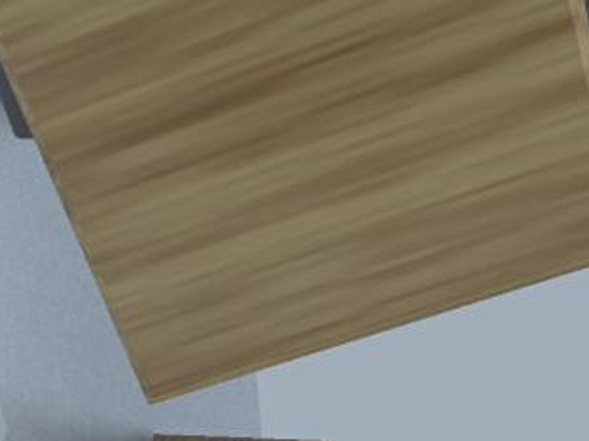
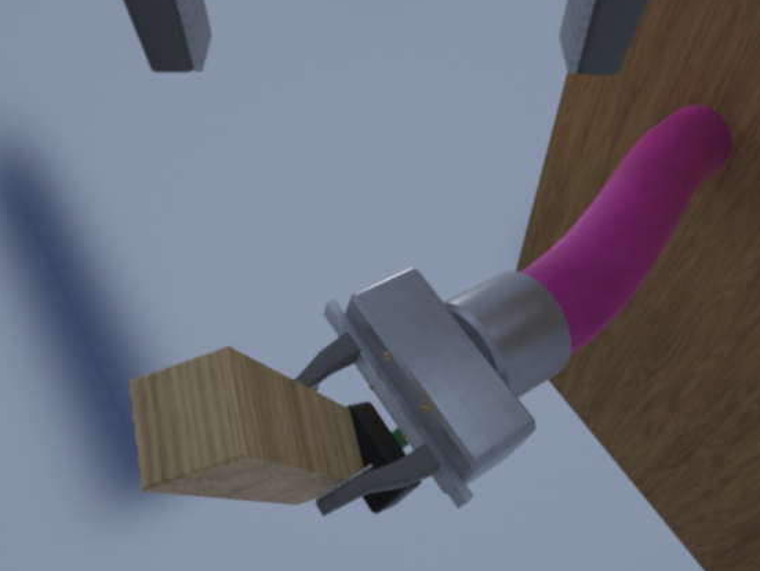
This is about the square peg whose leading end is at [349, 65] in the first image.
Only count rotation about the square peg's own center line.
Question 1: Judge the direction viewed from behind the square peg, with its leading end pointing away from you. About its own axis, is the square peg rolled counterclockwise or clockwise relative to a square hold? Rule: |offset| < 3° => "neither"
Counterclockwise
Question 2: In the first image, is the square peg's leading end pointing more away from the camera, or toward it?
Away
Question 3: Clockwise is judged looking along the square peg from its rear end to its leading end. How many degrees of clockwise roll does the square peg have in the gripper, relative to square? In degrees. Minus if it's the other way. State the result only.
-19
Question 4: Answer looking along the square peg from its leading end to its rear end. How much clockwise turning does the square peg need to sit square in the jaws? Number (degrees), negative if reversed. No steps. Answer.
-19
